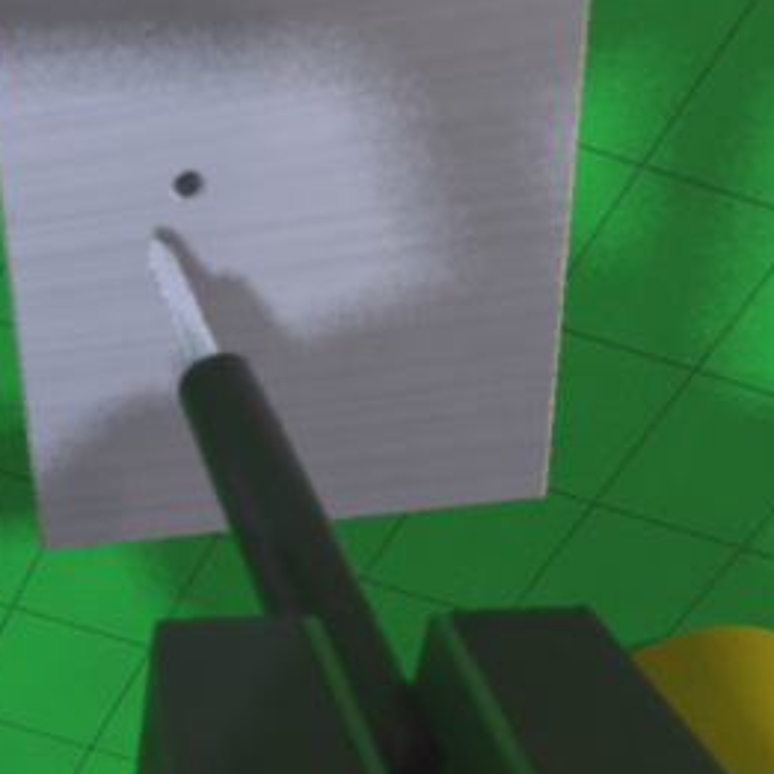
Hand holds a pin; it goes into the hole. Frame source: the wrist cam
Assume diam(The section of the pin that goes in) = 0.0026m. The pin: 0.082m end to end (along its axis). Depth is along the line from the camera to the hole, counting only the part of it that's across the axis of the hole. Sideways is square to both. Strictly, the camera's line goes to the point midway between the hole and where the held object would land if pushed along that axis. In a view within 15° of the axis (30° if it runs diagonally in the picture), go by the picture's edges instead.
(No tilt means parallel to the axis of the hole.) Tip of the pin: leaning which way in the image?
Left

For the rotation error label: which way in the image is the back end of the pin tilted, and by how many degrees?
Right, 4°

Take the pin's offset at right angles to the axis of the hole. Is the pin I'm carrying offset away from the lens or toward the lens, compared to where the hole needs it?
It's offset away from the lens.

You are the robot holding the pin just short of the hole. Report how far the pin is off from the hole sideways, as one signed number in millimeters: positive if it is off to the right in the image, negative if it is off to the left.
-5 mm

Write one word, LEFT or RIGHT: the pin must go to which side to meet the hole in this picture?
RIGHT

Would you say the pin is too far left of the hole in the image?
Yes
